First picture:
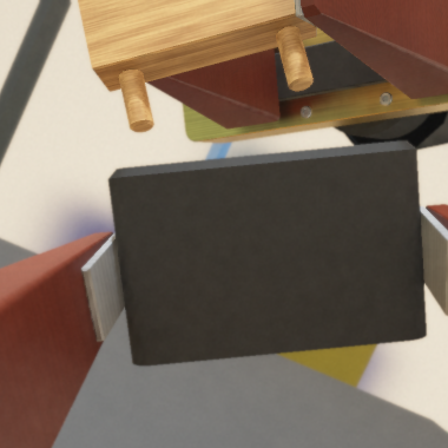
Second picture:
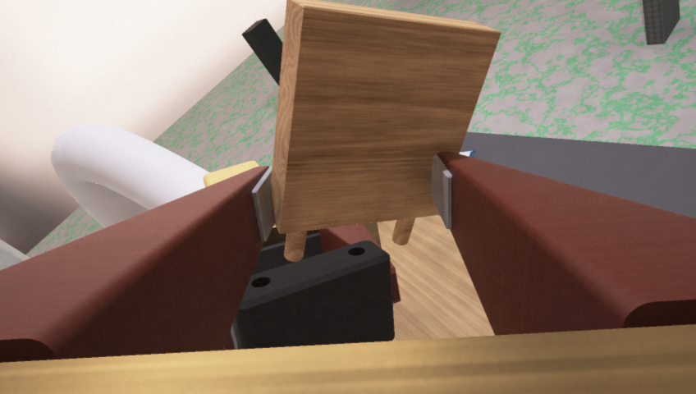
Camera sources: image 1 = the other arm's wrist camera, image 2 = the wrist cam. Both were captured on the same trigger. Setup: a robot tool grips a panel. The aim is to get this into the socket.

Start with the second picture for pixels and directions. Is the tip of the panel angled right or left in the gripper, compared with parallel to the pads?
left
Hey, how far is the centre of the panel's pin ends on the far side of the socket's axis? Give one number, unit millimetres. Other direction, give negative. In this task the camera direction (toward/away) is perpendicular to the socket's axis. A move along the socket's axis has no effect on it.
-17
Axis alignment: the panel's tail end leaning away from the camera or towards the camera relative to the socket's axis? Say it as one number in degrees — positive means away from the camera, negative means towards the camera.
-13
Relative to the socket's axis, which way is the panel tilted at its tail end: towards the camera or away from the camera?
towards
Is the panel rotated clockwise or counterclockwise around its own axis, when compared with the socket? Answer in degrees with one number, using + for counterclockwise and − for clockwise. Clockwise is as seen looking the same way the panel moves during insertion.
-2
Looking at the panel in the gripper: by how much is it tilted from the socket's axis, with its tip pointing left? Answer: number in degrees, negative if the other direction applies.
+14
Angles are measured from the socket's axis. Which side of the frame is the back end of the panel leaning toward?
Right
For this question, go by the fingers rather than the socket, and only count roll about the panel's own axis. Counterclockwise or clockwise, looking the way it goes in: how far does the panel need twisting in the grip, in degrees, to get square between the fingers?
clockwise, 24 degrees
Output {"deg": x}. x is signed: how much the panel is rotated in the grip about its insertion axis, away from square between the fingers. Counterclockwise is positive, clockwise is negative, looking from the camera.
{"deg": 24}
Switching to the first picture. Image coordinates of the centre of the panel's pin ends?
(221, 107)
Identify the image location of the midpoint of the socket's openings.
(258, 156)
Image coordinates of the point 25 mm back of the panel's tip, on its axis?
(199, 18)
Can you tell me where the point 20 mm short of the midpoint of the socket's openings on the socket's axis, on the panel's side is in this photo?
(249, 61)
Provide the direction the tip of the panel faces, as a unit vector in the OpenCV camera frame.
[0.23, 0.96, -0.15]
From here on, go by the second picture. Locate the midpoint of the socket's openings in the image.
(311, 265)
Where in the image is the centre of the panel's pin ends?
(349, 248)
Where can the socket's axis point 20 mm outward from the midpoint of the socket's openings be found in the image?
(305, 220)
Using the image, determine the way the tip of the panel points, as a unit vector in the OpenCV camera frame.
[-0.17, 0.84, 0.51]
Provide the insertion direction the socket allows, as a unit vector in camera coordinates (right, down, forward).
[0.09, 0.94, 0.34]
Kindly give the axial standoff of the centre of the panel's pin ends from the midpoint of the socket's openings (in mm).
14 mm
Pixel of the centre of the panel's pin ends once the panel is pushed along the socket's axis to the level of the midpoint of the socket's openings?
(353, 283)
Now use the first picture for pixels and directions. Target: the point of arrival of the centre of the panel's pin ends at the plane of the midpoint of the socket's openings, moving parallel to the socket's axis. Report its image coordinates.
(227, 164)
